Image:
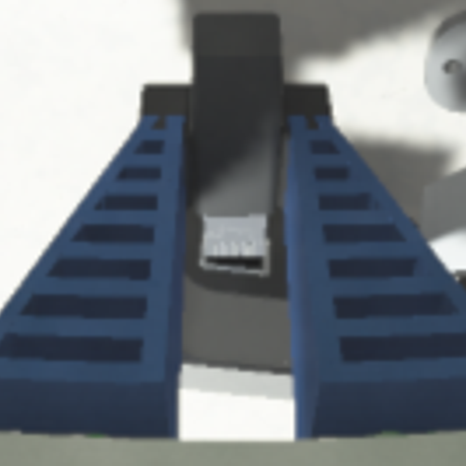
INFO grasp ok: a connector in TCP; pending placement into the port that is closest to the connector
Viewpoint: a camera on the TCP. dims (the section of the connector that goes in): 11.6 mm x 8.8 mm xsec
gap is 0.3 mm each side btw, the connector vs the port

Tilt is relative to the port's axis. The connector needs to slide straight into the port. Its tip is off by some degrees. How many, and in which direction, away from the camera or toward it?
3 degrees, toward the camera.
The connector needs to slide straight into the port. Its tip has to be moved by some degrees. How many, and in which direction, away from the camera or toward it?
3 degrees, away from the camera.
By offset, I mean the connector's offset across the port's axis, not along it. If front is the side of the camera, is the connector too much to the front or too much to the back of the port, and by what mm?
Too much to the front, 1.5 mm.
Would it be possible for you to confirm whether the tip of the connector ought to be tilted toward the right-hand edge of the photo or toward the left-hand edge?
It ought to be tilted toward the left-hand edge.
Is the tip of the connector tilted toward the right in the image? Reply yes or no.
yes
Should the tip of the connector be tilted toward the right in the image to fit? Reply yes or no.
no
